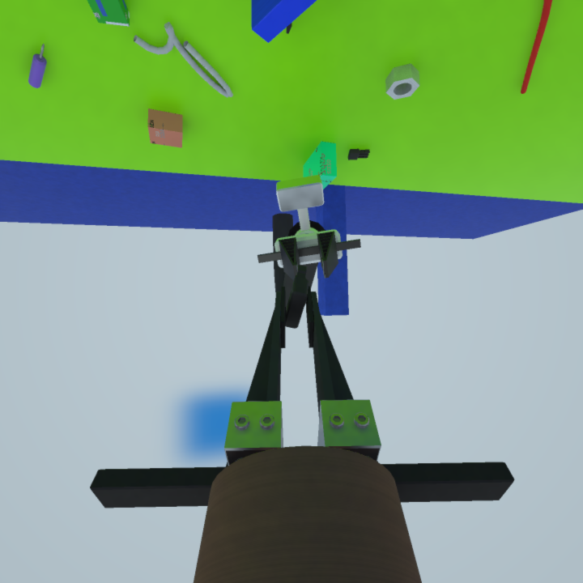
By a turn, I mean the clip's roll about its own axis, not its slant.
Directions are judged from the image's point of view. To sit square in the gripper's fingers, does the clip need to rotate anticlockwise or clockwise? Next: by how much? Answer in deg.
Anticlockwise, 13°

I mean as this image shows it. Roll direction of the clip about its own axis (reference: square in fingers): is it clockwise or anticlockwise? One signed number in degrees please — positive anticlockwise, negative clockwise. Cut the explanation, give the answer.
-13

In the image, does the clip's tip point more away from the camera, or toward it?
Away
